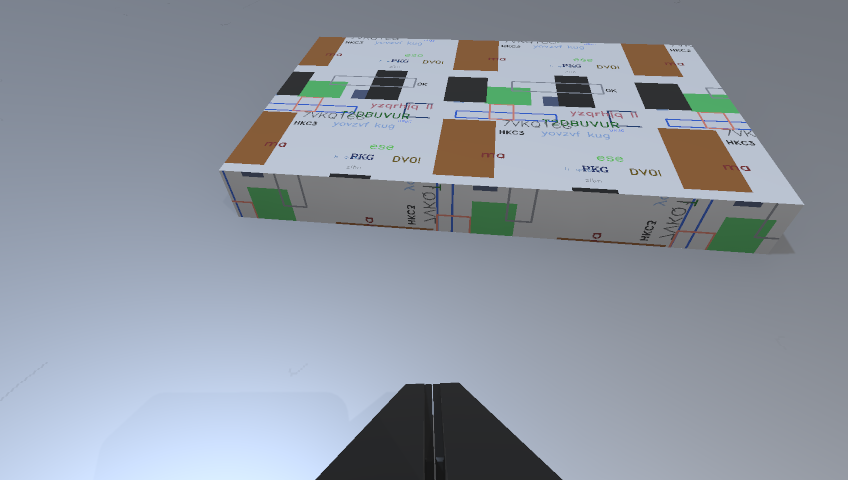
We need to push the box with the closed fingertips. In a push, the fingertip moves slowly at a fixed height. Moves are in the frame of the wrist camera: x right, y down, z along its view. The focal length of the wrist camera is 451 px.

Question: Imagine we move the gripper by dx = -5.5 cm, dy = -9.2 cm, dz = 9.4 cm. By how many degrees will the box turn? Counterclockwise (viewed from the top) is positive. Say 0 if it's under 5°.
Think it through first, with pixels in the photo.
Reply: The push goes from (433, 413) to (301, 116).
In the photo, it goes mostly up.
The center of mass is at (492, 120).
The push's line passes left of the center of mass.
Pushing up, left of the center of mass, turns it clockwise.
Answer: -28

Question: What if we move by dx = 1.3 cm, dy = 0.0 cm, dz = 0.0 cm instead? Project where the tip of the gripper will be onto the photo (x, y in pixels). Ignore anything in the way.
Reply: (489, 413)
